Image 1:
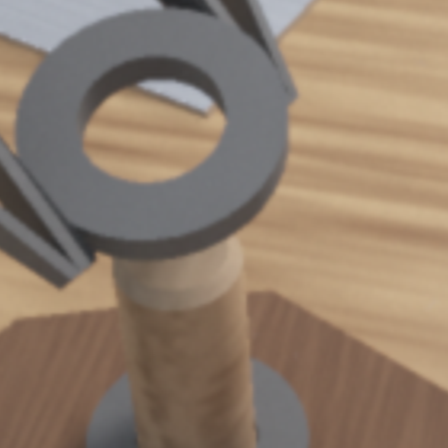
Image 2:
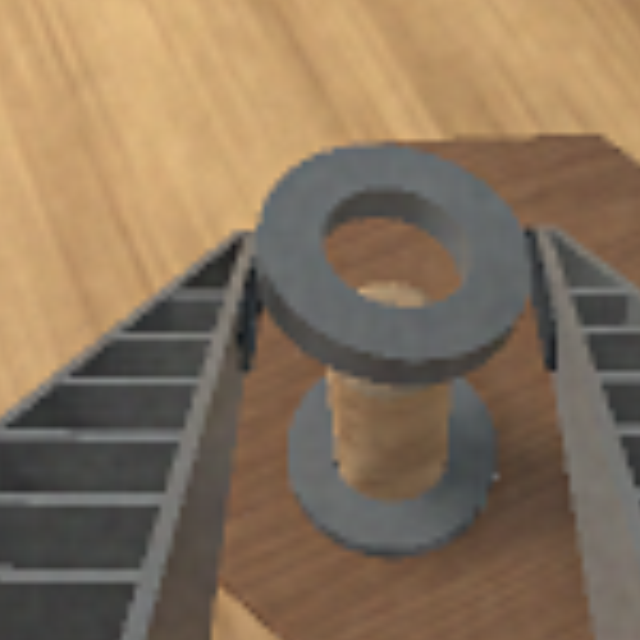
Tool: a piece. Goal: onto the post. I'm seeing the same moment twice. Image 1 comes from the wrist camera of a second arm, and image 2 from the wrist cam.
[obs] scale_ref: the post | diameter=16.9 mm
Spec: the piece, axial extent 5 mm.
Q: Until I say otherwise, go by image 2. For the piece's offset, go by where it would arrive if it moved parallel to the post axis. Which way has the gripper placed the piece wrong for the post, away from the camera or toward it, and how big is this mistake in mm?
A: Toward the camera, 1 mm.
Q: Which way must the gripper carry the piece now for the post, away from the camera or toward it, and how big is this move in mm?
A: Away from the camera, 1 mm.
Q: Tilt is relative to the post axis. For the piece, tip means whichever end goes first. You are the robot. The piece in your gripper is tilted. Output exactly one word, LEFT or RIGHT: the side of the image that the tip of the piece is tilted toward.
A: LEFT
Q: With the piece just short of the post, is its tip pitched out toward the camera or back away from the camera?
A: Out toward the camera
